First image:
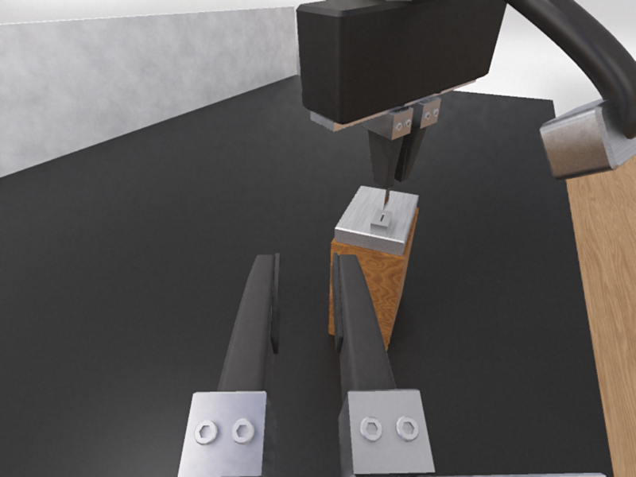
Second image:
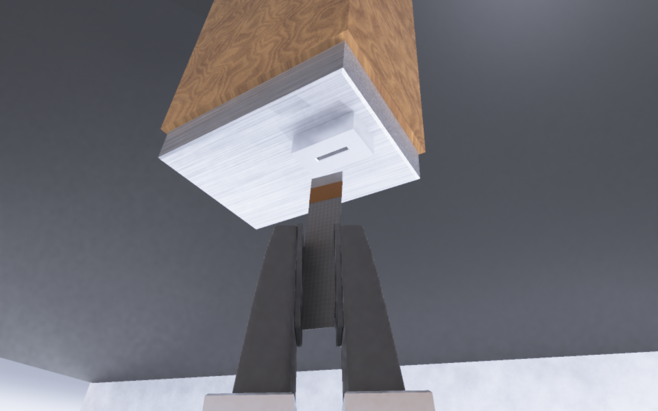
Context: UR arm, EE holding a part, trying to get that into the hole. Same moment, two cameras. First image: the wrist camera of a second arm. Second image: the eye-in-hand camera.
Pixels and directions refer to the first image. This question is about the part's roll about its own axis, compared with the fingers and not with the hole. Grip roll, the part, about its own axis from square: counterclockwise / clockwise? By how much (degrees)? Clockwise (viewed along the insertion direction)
Counterclockwise, 27°
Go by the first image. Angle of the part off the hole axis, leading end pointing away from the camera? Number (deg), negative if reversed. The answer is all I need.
0
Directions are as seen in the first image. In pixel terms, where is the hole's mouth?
(382, 217)
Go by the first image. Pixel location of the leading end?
(385, 207)
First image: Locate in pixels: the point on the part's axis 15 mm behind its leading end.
(387, 191)
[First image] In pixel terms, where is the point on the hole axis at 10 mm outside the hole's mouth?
(383, 207)
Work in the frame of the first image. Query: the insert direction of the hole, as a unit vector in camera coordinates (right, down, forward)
[0.01, 0.81, 0.58]
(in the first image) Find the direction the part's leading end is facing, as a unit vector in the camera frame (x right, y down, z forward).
[0.01, 0.81, 0.58]
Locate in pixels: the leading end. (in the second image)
(327, 175)
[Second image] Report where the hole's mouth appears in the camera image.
(332, 154)
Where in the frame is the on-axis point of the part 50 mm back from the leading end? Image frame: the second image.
(314, 326)
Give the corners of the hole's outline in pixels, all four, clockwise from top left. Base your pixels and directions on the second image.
(315, 158), (346, 147), (348, 150), (318, 161)
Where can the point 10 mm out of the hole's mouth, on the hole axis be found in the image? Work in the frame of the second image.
(330, 177)
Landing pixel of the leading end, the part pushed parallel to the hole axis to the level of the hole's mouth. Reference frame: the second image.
(329, 151)
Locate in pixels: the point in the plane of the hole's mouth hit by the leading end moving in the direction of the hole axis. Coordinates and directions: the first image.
(384, 217)
